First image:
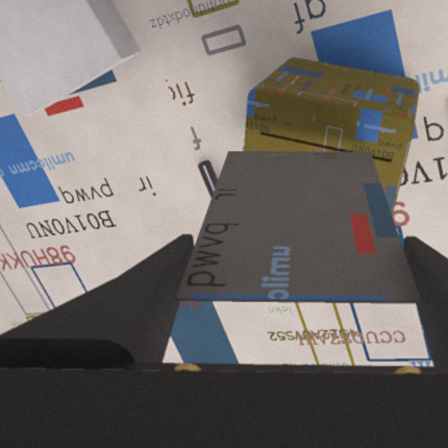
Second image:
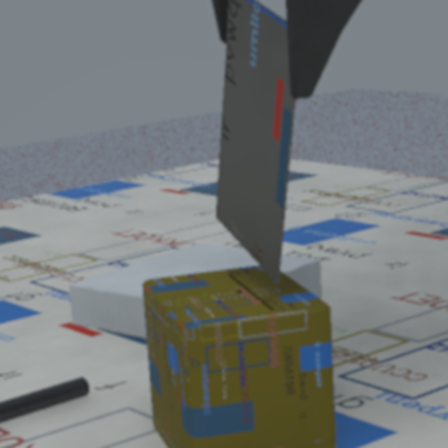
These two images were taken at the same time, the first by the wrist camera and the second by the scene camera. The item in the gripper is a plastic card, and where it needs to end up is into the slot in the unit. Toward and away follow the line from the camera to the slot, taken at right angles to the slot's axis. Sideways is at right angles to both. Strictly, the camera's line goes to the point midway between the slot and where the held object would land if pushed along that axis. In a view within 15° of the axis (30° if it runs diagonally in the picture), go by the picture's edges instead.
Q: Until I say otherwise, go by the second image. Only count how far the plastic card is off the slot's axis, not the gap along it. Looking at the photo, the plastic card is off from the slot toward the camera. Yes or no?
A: No
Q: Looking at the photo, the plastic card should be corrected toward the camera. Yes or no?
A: Yes
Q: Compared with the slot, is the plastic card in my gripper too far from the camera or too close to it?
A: It's too far from the camera.
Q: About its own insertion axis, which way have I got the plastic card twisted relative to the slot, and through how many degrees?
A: Counterclockwise, through 7 degrees.
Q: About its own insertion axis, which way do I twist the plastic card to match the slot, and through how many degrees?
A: Clockwise, through 7 degrees.
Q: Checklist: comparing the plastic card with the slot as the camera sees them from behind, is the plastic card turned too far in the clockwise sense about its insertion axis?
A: No
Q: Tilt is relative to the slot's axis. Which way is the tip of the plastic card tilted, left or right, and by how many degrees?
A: Left, 7 degrees
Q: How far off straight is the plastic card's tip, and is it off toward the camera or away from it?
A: 13°, away from the camera
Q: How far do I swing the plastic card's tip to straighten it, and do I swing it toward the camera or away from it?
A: 13°, toward the camera
